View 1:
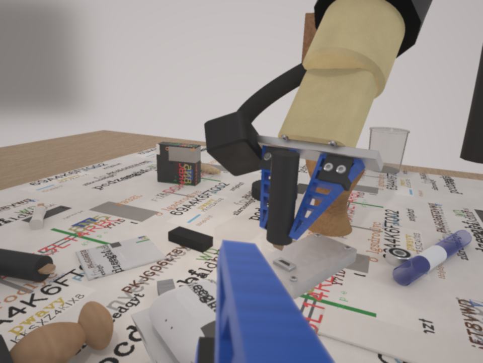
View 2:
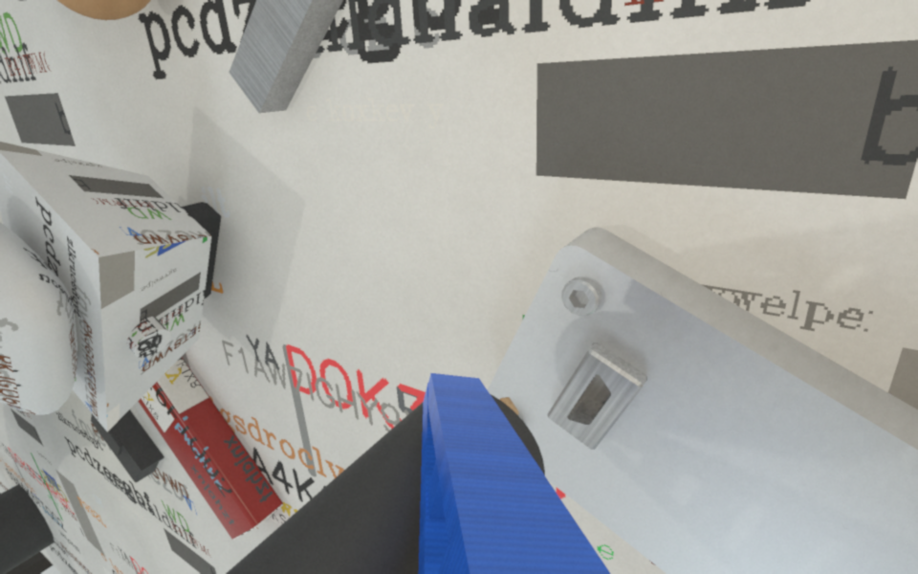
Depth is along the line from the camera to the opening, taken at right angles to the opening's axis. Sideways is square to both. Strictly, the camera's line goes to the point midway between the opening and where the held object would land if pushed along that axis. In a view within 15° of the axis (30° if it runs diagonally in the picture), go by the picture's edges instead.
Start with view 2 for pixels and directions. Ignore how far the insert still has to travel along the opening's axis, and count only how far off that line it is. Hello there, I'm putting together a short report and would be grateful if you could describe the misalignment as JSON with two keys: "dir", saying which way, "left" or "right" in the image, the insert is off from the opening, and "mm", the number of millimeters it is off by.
{"dir": "left", "mm": 6.9}
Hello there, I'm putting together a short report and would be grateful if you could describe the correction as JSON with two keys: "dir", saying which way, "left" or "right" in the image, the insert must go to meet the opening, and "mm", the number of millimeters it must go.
{"dir": "right", "mm": 6.9}
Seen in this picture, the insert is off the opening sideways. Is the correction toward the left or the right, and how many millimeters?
Toward the right, 6.9 mm
